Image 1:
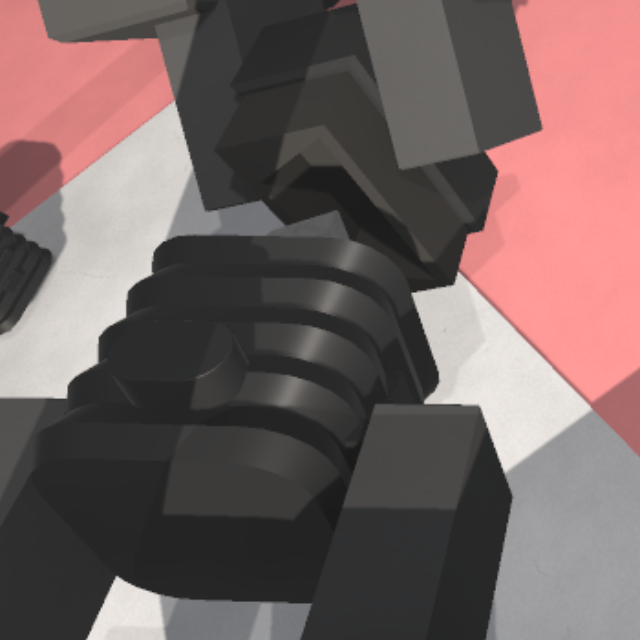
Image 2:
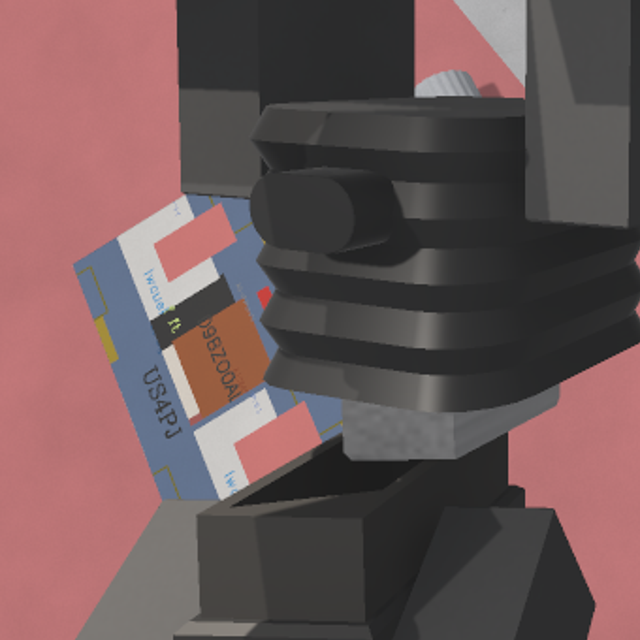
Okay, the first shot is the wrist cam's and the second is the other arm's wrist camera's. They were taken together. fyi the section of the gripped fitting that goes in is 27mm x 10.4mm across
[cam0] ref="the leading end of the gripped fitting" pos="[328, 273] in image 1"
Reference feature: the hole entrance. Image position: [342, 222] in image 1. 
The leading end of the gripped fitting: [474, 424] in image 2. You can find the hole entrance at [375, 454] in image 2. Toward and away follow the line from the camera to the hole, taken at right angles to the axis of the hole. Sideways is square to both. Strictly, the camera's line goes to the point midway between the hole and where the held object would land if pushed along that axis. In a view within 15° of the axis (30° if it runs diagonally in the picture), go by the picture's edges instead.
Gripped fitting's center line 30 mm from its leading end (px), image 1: [236, 475]
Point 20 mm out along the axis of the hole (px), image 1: [291, 353]
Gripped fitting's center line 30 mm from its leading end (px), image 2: [466, 171]
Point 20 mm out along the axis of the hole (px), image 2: [370, 273]
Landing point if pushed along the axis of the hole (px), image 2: [474, 431]
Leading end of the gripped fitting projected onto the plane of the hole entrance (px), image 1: [329, 268]

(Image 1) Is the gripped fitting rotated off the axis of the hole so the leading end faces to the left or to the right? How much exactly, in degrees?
Right, 3°

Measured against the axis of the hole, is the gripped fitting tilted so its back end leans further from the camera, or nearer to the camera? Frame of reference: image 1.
Nearer

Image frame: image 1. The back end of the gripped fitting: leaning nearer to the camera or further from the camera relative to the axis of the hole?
Nearer

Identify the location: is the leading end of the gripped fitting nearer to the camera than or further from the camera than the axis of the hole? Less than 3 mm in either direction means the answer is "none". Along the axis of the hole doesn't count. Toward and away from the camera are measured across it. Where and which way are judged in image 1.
Further

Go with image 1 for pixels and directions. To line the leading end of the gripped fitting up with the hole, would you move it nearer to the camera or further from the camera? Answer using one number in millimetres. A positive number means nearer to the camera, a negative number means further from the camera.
+10.9

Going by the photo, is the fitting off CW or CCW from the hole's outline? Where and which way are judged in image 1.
It's off 16° CW.
